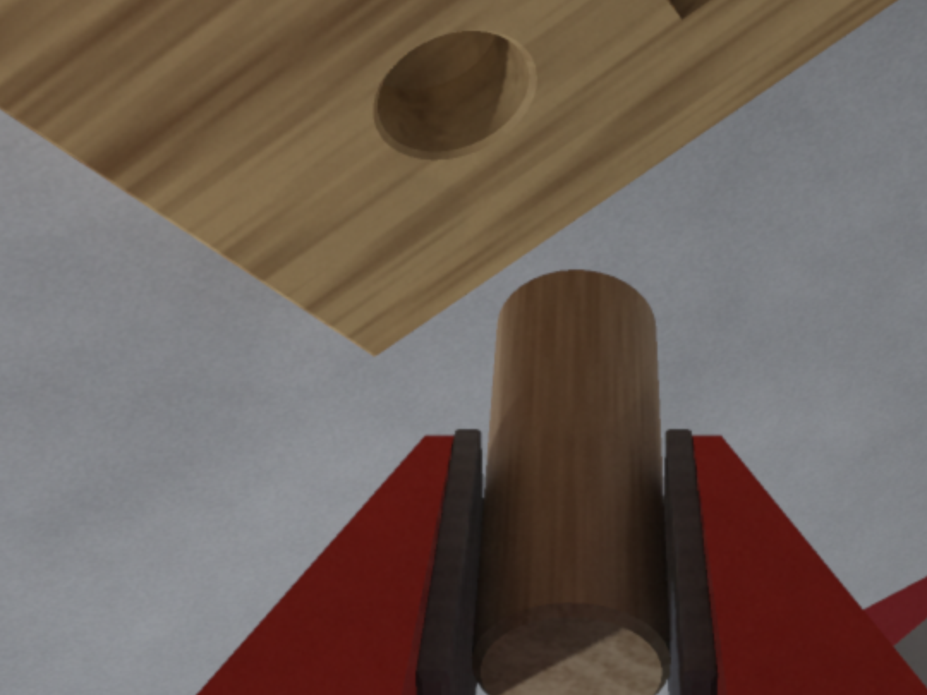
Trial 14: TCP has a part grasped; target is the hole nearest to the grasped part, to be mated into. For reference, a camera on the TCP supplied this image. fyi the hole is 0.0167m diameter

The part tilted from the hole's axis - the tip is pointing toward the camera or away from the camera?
Away

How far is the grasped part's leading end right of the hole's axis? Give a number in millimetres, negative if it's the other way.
+1.5

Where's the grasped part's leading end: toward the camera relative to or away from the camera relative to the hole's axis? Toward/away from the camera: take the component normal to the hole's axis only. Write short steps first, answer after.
Tip at (576, 325), hole at (456, 97)
Gap along the axis ≈ 30.9 mm
Pushed straight in, it lands at (478, 110)
Its miss has a component of 20.6 px away from the camera
Scale that way ≈ 6.65 px/mm
Offset = 20.6 / 6.65 = 3.1 mm
Answer: Away
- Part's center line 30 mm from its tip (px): (572, 579)
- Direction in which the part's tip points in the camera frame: [0.00, -0.63, 0.78]
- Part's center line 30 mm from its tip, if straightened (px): (700, 595)
